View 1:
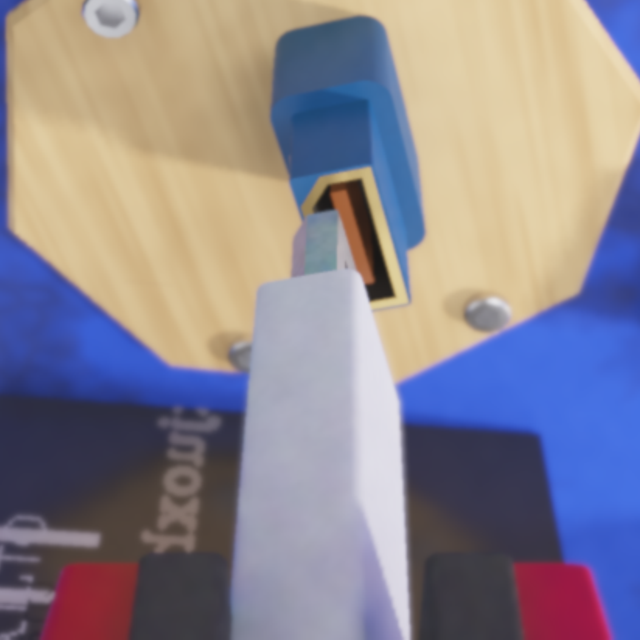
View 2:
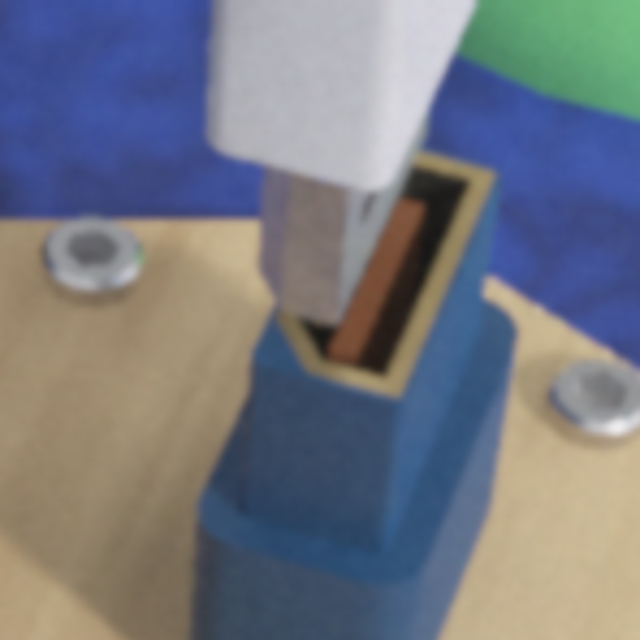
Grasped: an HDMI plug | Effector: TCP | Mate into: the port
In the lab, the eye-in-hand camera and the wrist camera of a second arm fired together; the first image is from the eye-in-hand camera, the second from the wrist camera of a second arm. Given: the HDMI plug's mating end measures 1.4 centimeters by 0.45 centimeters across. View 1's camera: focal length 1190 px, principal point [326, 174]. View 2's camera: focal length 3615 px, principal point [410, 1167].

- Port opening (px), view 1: [352, 244]
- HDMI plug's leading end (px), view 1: [331, 272]
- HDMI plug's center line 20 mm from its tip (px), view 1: [328, 449]
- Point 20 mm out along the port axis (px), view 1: [357, 415]
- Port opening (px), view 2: [379, 263]
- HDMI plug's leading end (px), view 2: [335, 219]
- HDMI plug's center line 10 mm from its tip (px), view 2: [350, 44]
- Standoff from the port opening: 2.4 mm
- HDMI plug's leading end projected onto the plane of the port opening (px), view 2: [331, 259]
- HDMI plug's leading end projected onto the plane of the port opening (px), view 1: [331, 254]
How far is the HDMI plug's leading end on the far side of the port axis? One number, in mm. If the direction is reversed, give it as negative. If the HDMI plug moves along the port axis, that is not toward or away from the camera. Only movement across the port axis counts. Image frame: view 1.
1.1
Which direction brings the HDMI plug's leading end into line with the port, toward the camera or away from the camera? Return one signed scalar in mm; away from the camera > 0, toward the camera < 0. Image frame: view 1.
-1.1
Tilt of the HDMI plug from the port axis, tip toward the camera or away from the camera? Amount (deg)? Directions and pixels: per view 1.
0°
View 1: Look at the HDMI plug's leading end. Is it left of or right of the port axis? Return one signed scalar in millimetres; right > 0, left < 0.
-2.0
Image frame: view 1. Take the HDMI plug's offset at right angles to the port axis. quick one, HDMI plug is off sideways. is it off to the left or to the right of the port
to the left
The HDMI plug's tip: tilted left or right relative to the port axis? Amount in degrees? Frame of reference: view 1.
1° right
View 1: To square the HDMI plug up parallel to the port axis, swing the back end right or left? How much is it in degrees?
1° right
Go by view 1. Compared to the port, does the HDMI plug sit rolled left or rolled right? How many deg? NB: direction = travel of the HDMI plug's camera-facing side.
0°
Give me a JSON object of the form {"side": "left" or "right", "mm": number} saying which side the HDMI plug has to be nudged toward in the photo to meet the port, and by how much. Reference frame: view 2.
{"side": "right", "mm": 2.2}
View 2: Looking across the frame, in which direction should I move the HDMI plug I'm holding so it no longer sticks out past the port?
To the right.
